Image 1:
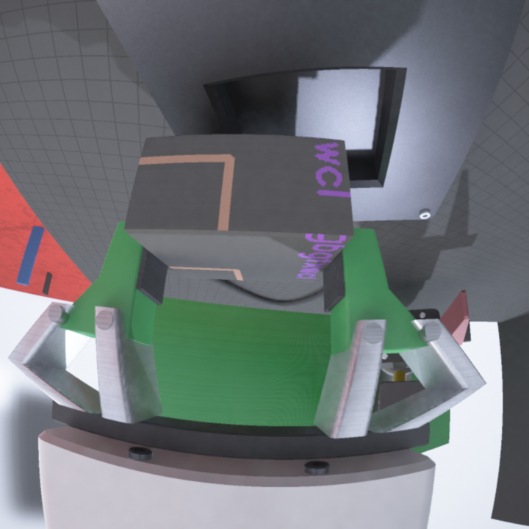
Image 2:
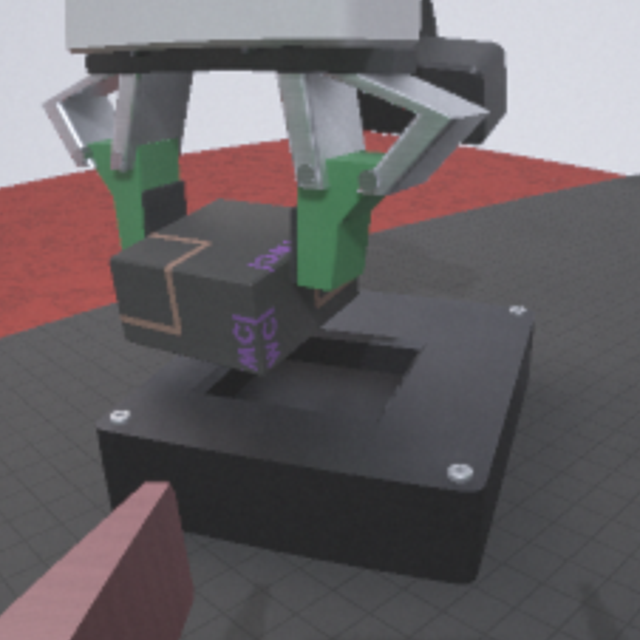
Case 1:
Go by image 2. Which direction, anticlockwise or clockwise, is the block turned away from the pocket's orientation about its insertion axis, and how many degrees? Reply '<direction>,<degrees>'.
clockwise,11.7

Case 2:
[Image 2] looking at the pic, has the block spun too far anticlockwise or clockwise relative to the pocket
clockwise

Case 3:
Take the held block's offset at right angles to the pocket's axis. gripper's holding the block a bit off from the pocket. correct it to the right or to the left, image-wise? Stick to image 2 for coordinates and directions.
to the right

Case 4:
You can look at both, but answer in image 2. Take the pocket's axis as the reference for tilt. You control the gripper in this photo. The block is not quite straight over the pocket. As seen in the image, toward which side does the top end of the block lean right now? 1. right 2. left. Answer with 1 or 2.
2

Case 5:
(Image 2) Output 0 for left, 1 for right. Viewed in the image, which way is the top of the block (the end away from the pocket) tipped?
0

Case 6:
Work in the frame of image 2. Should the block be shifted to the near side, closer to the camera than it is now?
Yes

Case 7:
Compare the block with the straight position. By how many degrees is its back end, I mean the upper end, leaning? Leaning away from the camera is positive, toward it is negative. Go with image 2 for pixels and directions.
-6.2°
